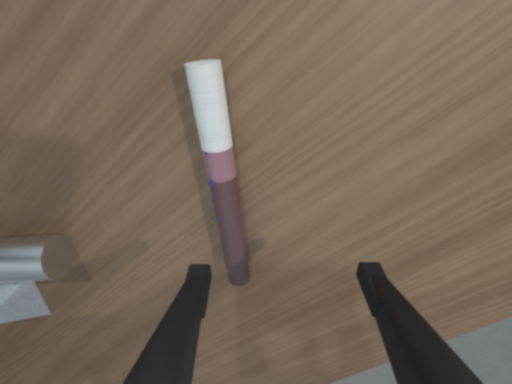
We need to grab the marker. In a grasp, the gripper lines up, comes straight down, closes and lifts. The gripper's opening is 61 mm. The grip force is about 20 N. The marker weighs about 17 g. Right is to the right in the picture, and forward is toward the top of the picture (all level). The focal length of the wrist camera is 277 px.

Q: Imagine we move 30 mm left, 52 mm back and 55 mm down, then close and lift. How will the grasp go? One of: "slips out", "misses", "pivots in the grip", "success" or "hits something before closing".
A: success

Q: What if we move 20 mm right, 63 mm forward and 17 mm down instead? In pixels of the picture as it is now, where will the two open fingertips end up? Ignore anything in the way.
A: (260, 107) and (435, 104)

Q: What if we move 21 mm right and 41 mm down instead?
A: (260, 212) and (372, 210)

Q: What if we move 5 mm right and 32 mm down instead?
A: (230, 222) and (347, 221)

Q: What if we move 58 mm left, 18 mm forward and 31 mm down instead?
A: (97, 194) and (223, 192)
